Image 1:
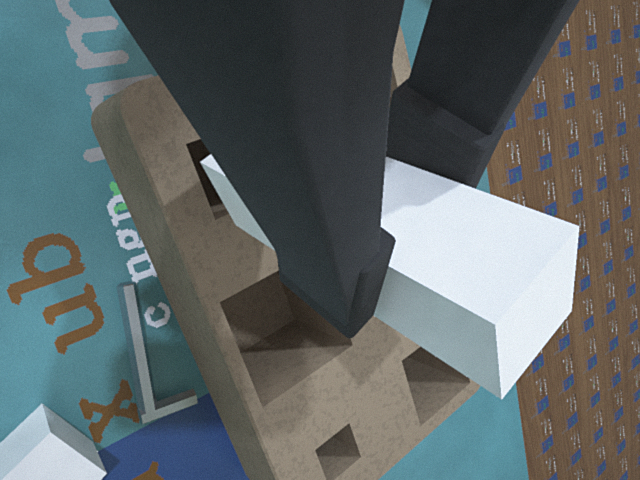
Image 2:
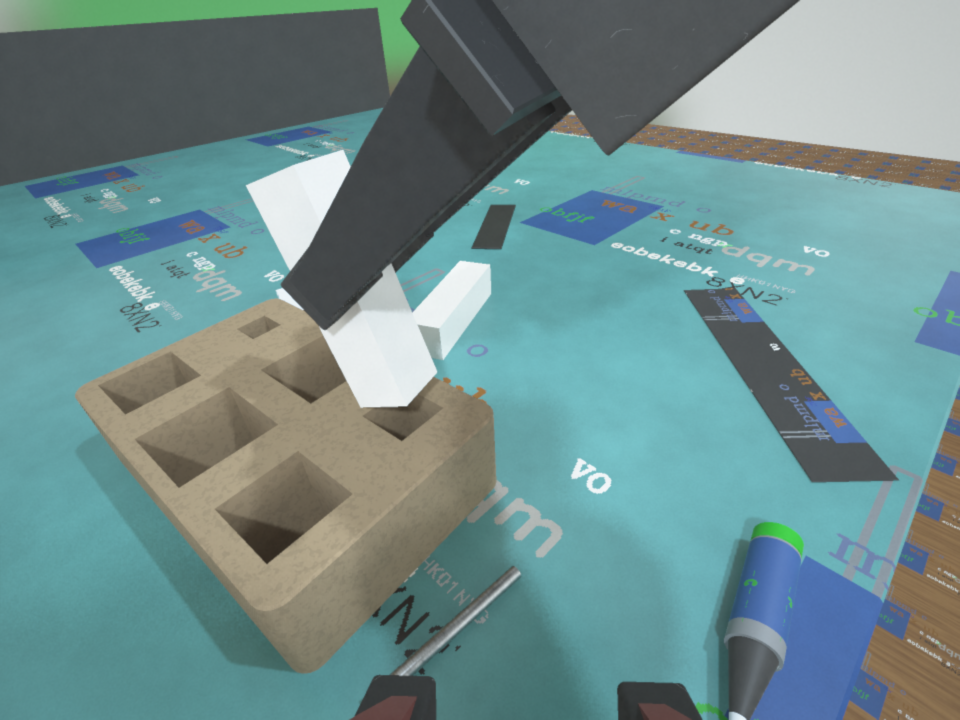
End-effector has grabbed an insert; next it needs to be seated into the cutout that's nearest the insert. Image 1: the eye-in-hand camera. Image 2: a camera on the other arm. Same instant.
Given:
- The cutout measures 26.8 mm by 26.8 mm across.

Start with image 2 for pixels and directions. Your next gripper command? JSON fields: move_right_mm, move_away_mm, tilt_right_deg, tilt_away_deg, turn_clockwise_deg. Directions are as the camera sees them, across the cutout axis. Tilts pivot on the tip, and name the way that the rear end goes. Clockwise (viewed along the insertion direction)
{"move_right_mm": -0.3, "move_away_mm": -1.0, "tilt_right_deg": 13, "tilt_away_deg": -15, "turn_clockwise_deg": 15}
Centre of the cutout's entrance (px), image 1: (235, 169)
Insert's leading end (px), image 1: (250, 170)
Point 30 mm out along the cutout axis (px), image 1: (278, 167)
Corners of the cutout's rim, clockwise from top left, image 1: (185, 144), (255, 119), (279, 191), (215, 220)
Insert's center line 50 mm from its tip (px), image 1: (360, 226)
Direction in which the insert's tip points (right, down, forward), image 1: [-0.65, -0.38, 0.66]
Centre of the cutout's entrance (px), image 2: (403, 412)
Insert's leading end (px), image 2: (399, 389)
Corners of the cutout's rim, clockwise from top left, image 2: (362, 416), (404, 386), (443, 407), (401, 441)
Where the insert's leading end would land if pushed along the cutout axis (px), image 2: (403, 410)
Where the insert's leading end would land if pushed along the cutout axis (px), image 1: (233, 171)

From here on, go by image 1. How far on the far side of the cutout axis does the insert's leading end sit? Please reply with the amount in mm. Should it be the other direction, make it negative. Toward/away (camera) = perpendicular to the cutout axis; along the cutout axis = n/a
-0.6

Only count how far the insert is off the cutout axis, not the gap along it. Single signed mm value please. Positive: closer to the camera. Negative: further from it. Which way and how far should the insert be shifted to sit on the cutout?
-0.6

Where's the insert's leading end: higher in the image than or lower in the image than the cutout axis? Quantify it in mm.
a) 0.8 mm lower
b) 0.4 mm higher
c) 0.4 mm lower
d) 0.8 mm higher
a

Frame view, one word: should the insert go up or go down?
up

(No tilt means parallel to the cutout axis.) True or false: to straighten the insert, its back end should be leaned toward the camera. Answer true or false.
true

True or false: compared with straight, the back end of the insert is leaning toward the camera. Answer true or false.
false
